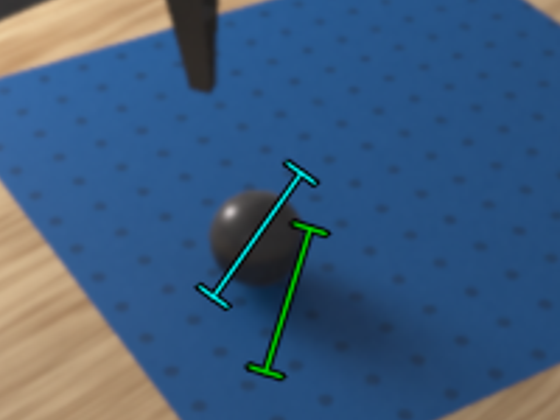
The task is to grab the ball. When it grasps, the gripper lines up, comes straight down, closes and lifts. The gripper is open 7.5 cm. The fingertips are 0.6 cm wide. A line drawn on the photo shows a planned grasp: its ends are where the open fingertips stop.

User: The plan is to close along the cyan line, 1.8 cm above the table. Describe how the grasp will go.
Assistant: It's held firmly, and lifts cleanly.
